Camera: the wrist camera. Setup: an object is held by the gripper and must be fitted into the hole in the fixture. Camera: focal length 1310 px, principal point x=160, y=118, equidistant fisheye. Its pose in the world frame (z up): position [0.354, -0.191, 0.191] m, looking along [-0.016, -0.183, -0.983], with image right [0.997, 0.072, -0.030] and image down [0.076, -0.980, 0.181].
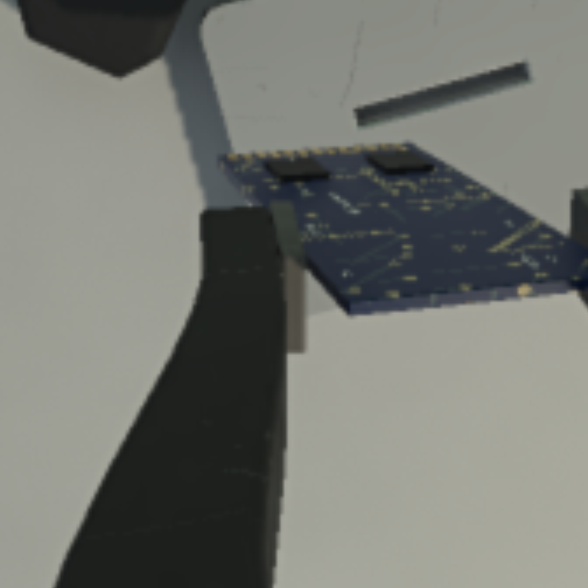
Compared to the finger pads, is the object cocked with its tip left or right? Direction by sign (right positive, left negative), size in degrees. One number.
-9
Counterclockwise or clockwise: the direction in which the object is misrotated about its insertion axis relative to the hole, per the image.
clockwise
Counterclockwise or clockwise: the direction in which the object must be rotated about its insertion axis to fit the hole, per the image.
counterclockwise
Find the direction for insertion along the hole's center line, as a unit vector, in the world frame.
[0.00, 0.00, -1.00]
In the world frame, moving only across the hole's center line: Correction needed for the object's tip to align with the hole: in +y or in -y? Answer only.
+y
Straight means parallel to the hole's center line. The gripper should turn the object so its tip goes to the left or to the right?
So the tip goes to the right.
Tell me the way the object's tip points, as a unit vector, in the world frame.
[-0.17, -0.02, -0.99]
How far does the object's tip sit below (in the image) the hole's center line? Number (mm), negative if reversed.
3.5
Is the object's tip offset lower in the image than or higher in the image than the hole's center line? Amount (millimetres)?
Lower, 3.5 mm
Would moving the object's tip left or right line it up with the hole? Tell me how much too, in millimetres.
Right, 24.2 mm
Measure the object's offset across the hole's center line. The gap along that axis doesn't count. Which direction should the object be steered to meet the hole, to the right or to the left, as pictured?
It should be steered to the right.
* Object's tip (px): x=315, y=153
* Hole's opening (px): x=443, y=94
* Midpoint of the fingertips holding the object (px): x=432, y=240
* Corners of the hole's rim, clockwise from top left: x=353, y=109, x=526, y=61, x=530, y=80, x=358, y=127
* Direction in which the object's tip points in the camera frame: [-0.14, -0.18, 0.97]
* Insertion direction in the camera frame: [0.03, -0.18, 0.98]
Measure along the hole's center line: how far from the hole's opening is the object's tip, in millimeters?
Hard to tell when looking along the axis: probably 19 to 42 mm. A look from the side would settle it.
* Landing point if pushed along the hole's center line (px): x=298, y=114
